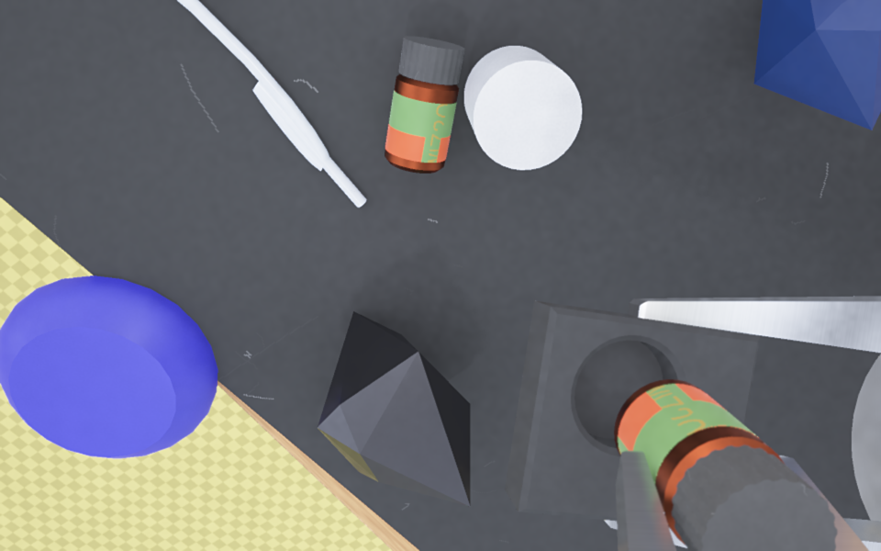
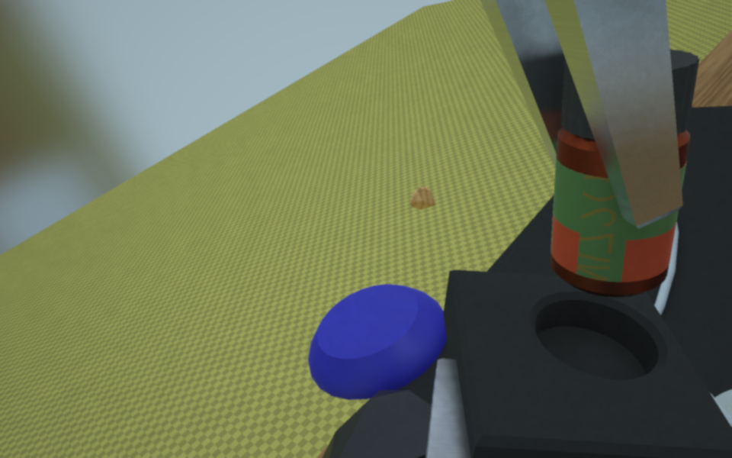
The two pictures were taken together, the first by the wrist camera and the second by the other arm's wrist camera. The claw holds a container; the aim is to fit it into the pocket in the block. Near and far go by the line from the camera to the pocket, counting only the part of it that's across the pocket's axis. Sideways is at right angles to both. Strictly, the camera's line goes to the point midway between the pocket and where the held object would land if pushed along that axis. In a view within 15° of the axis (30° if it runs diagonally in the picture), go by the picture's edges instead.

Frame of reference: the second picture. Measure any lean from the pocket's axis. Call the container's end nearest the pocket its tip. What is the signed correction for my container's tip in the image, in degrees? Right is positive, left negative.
-9°
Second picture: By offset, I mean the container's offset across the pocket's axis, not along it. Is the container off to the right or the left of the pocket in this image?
The left
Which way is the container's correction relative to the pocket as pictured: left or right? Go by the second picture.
Right
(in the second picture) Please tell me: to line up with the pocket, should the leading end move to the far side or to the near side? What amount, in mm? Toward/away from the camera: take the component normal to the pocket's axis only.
2 mm to the far side
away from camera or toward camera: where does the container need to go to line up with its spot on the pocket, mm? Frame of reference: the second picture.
away from camera, 2 mm
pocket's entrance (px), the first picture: x=630, y=396
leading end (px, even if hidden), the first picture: x=662, y=425
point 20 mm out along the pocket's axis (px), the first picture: x=667, y=417
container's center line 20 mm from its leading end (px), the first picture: x=700, y=467
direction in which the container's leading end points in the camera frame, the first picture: [-0.05, -0.19, 0.98]
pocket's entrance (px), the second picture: x=596, y=331
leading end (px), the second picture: x=606, y=272
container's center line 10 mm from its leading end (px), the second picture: x=610, y=231
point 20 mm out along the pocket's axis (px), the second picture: x=620, y=260
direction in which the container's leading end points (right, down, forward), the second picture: [0.10, 0.89, 0.45]
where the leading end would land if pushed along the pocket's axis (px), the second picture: x=586, y=332
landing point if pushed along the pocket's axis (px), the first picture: x=630, y=406
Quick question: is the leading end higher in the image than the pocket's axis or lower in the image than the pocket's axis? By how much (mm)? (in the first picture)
2 mm lower
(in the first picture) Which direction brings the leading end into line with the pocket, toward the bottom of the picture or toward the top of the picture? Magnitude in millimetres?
2 mm up
